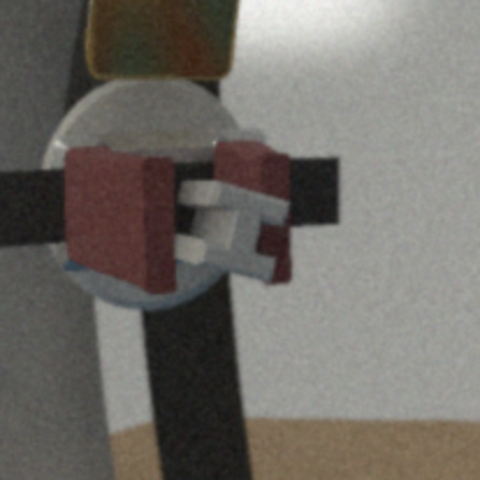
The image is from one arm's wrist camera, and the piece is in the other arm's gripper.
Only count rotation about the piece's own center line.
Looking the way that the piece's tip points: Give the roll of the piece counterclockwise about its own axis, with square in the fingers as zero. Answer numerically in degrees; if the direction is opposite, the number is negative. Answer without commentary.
17
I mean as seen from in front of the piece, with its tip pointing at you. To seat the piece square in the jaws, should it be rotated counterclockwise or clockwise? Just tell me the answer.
Counterclockwise
